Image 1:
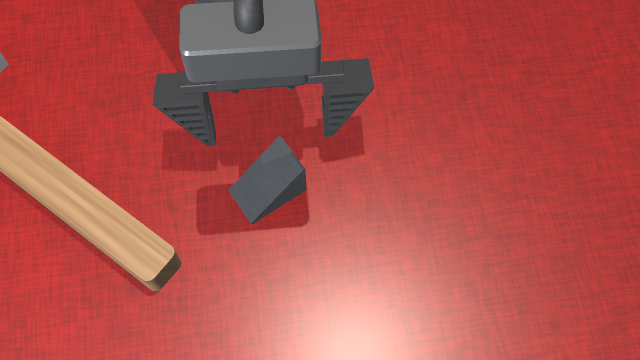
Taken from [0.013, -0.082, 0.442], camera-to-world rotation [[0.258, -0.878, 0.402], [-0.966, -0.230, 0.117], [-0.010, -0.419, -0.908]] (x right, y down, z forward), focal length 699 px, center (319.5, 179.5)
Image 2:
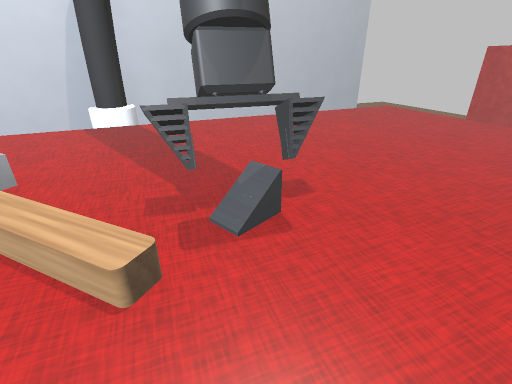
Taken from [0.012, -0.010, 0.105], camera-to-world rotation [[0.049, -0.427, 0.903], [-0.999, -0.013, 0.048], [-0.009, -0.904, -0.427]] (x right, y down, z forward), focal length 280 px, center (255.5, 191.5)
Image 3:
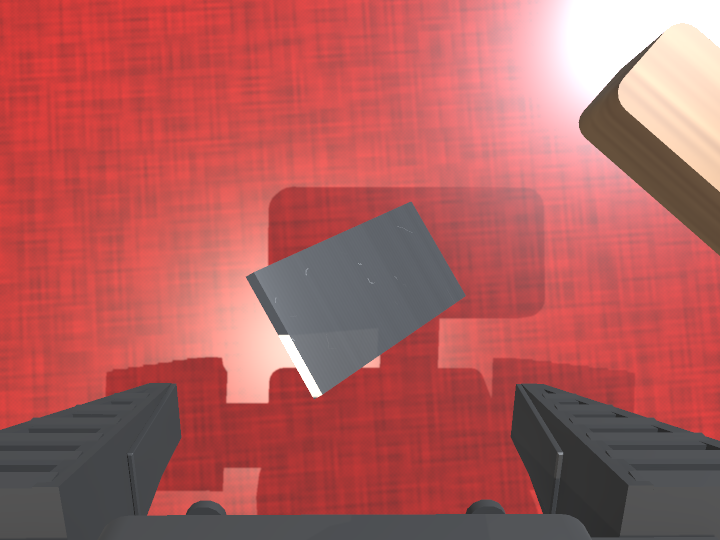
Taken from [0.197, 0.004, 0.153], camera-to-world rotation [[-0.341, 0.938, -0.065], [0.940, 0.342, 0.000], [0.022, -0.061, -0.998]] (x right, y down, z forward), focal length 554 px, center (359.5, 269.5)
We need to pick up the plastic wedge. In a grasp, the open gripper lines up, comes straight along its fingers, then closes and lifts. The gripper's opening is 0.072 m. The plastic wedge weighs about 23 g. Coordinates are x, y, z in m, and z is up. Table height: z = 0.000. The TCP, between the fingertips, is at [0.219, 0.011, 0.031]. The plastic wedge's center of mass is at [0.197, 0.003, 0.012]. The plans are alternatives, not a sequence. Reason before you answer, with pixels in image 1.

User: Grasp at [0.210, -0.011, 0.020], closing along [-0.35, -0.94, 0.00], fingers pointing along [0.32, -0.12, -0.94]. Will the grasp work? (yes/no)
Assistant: Open fingertips: [257, 133] and [343, 189]
Their height above the table: 0.020 m
Way in: clear.
The fingers overlap it by 0.016 m from their tips.
Width at the pads: 0.032 m
Once gripped, the pads press on it about 10° from head-on.
Weight: about 23 g
Center of mass: [274, 178]
The pads can hold that.
Answer: yes

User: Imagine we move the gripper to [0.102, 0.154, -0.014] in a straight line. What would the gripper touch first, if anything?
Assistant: Path of the gripper's tip: [269, 134] to [26, 265]
Height above the table: 0.031 m to -0.014 m
After 0.025 m, a finger hits the plastic wedge at [291, 154].
Answer: The plastic wedge

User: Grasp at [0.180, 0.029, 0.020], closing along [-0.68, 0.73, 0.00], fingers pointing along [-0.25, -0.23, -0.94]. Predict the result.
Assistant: Open fingertips: [178, 211] and [277, 164]
Their height above the table: 0.020 m
Way in: a finger hits the plastic wedge at [276, 138].
Answer: A finger hits the plastic wedge on the way in.

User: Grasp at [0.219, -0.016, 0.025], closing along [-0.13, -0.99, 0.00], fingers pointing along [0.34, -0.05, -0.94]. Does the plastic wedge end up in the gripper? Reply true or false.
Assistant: Open fingertips: [260, 130] and [358, 166]
Their height above the table: 0.025 m
Way in: clear.
The fingers overlap it by 0.012 m from their tips.
They meet a corner or a slope.
That's too steep for friction to hold.
Answer: false
